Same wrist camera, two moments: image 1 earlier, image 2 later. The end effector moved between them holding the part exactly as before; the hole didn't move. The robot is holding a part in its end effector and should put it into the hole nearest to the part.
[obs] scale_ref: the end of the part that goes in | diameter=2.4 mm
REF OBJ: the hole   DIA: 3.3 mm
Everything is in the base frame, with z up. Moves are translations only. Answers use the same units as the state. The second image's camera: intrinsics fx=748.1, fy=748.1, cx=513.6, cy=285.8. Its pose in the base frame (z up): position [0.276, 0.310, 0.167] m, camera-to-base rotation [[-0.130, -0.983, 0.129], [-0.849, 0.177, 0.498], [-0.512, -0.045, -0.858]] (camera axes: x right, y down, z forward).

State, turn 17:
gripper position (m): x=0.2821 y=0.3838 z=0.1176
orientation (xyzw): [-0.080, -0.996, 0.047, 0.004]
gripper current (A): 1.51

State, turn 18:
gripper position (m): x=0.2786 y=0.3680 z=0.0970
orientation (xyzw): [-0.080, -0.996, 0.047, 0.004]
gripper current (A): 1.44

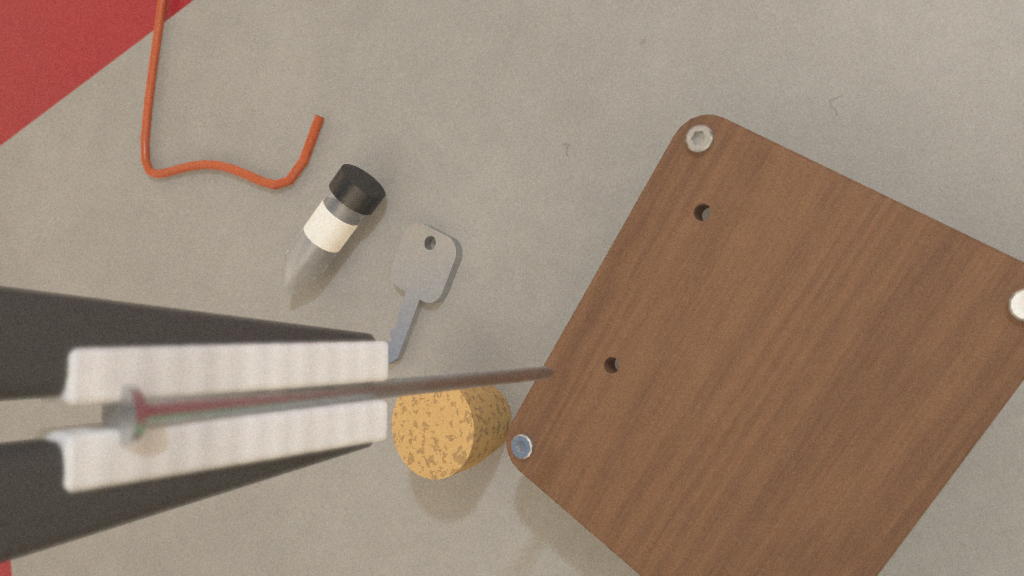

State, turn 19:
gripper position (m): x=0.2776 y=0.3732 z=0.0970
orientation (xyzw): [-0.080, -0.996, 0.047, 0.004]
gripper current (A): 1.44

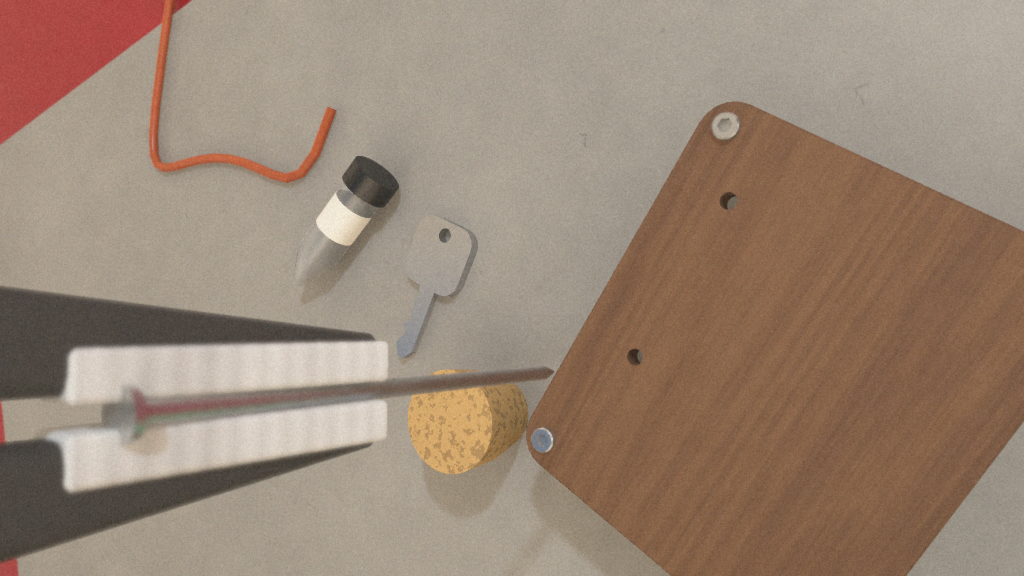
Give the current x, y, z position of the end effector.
x=0.2776 y=0.3732 z=0.0970

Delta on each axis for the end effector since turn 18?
x=-0.0010 y=0.0052 z=0.0000
